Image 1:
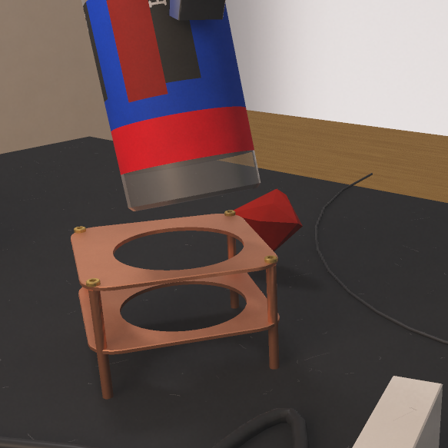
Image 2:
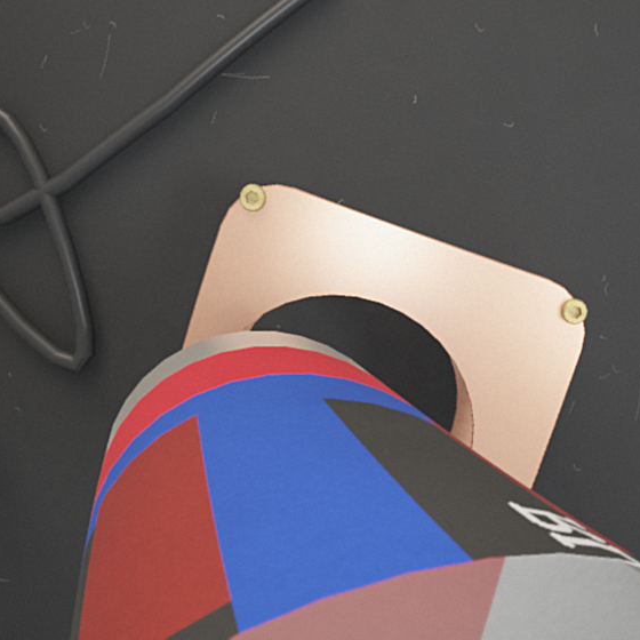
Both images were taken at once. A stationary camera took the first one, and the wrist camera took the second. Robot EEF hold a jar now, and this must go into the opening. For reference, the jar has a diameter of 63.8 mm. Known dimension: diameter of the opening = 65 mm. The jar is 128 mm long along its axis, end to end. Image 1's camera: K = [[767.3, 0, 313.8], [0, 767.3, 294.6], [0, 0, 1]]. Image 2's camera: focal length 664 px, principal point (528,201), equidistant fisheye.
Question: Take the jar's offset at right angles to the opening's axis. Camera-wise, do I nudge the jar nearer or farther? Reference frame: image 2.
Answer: nearer
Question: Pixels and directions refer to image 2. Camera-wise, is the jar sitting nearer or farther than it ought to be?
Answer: farther
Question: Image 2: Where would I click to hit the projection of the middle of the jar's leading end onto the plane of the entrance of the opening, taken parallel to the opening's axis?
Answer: (279,441)
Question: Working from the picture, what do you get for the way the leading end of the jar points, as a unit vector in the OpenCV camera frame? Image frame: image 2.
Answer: [-0.50, 0.02, 0.87]
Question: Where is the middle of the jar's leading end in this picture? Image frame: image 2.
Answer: (262,484)
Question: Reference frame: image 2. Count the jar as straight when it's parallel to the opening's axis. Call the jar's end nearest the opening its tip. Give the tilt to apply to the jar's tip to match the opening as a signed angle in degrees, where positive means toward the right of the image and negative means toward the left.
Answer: +16°
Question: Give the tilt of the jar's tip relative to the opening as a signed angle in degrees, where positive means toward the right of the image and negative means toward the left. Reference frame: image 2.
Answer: -16°
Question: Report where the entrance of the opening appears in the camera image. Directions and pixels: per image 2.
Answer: (338,429)
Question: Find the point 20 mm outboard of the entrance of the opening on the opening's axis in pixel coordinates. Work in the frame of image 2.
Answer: (334,457)
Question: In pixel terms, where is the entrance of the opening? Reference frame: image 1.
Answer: (179,247)
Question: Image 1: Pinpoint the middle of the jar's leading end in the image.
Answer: (196,199)
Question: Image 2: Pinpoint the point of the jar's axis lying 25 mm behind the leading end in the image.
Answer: (284,539)
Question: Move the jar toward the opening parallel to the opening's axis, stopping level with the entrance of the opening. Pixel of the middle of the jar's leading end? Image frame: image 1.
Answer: (199,253)
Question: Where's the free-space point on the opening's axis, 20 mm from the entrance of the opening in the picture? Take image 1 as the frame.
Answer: (176,208)
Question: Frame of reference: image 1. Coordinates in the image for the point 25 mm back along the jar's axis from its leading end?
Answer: (185,147)
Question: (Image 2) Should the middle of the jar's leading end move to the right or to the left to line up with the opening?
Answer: Right
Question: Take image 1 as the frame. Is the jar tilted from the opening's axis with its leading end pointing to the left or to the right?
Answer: Right
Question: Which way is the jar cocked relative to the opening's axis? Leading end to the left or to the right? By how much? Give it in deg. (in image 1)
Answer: 8° right
